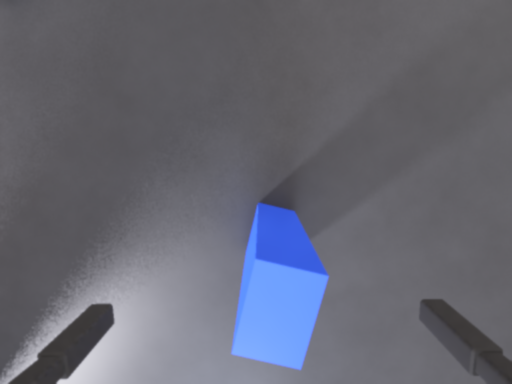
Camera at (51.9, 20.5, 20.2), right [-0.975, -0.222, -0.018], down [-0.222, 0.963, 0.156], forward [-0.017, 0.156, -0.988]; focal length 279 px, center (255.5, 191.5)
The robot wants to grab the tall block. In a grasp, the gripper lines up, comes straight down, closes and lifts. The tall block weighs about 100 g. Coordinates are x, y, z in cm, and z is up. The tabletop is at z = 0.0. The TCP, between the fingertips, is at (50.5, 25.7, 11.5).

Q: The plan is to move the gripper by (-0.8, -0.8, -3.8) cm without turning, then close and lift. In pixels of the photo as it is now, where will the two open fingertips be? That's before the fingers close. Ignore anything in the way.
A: (175, 255) and (394, 251)

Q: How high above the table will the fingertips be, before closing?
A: 7.7 cm

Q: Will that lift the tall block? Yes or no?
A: Yes
